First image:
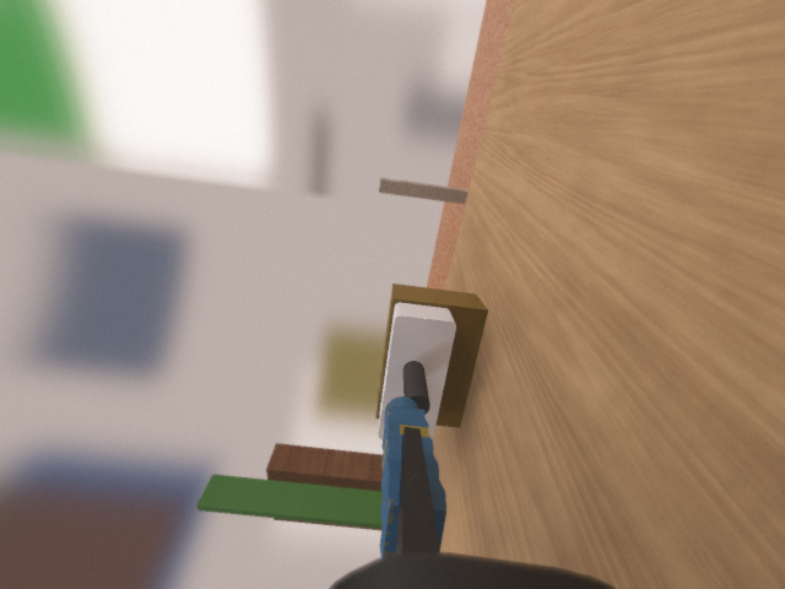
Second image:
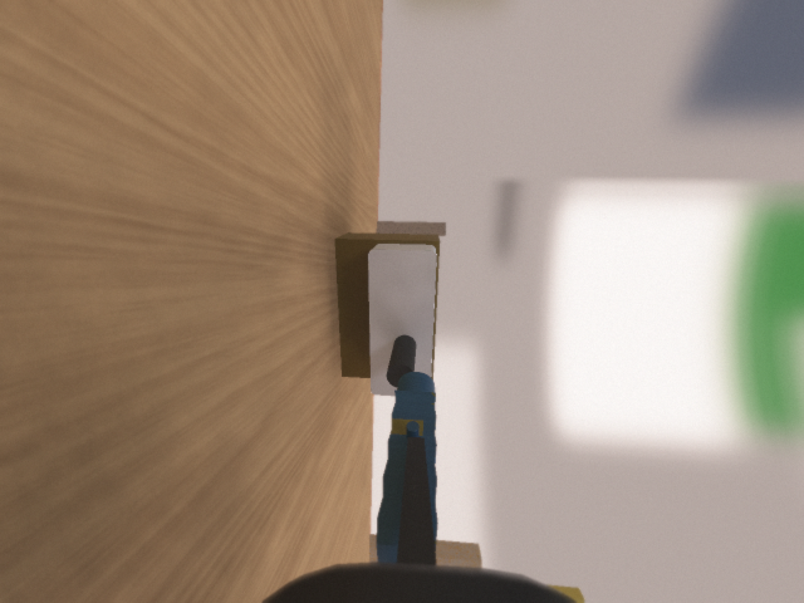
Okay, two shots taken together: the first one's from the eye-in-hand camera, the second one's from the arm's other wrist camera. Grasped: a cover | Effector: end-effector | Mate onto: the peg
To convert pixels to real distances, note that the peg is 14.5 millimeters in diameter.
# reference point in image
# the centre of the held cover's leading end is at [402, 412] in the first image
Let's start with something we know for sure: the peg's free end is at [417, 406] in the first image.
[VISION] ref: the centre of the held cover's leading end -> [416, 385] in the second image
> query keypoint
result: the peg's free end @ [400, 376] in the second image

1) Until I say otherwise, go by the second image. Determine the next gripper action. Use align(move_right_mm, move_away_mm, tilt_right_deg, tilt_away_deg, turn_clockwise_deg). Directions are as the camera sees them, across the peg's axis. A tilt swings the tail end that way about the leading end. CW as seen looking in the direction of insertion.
align(-8.9, 0.4, -1, -11, 0)
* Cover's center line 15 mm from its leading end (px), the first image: [403, 428]
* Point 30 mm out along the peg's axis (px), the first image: [421, 447]
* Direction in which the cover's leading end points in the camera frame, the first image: [-0.02, -0.13, 0.99]
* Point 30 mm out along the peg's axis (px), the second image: [394, 412]
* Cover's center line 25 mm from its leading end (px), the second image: [413, 426]
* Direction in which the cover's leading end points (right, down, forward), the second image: [0.08, -0.48, 0.87]
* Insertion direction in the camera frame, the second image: [0.08, -0.31, 0.95]
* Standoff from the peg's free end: 7.4 mm
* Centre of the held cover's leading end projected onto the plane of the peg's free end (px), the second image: [416, 377]
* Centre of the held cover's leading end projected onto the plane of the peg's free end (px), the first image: [401, 404]
